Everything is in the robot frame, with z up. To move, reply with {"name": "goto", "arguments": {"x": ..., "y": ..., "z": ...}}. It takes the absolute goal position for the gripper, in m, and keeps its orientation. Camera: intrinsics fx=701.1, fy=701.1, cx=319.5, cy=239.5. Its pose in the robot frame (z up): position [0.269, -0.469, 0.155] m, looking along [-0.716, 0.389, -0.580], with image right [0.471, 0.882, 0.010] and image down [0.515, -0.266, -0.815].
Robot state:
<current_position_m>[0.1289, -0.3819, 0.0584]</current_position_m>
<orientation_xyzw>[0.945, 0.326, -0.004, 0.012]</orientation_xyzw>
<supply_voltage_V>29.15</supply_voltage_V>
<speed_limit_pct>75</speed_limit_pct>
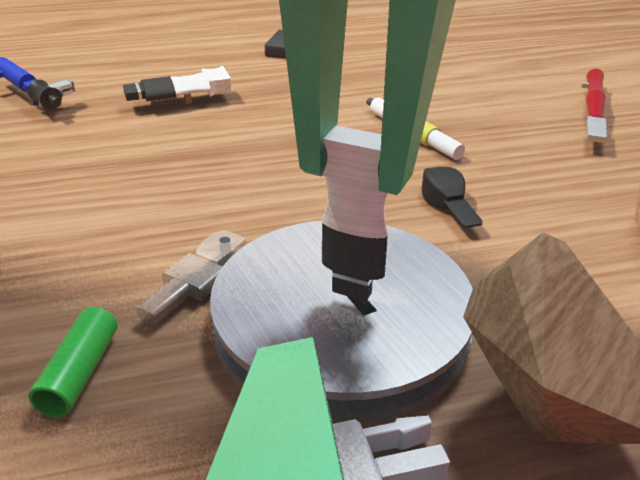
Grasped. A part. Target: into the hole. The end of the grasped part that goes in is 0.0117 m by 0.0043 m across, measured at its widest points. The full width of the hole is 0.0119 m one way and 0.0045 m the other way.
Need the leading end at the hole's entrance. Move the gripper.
{"name": "goto", "arguments": {"x": 0.1288, "y": -0.3786, "z": 0.0536}}
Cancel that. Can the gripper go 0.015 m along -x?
{"name": "goto", "arguments": {"x": 0.1139, "y": -0.3819, "z": 0.0584}}
